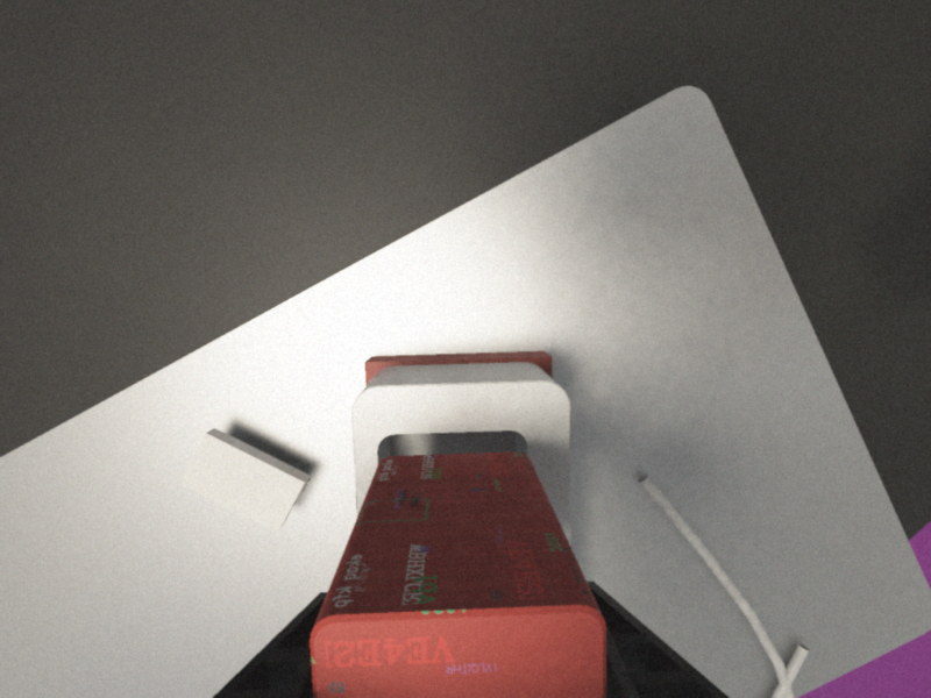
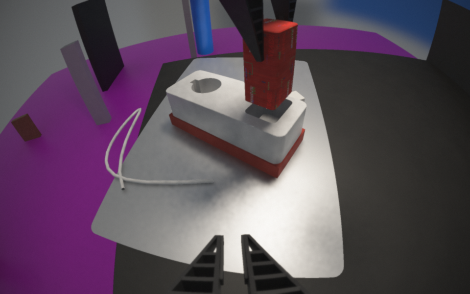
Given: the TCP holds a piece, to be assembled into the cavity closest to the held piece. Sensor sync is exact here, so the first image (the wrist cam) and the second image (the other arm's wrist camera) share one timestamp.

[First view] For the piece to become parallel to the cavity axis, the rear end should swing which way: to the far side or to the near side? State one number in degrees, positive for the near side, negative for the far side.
0

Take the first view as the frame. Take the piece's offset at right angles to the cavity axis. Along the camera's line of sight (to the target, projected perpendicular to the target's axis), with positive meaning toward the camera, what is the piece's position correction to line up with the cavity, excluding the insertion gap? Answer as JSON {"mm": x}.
{"mm": 1}

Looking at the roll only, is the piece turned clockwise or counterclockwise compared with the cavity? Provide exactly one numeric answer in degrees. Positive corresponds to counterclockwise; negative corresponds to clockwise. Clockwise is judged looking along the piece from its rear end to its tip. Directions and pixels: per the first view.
0
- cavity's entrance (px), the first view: (453, 489)
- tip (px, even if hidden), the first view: (455, 510)
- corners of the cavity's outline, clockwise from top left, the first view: (376, 434), (527, 429), (528, 542), (381, 547)
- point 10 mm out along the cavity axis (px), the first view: (454, 500)
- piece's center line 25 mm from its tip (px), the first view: (456, 545)
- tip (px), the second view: (269, 95)
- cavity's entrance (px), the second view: (269, 106)
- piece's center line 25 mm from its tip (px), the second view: (270, 77)
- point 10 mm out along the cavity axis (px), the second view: (270, 99)
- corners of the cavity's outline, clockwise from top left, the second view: (242, 112), (265, 91), (294, 101), (274, 124)
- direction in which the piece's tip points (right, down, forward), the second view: [0.06, 0.69, 0.72]
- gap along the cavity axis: 16 mm
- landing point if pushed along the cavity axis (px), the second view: (268, 106)
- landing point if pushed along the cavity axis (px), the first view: (455, 491)
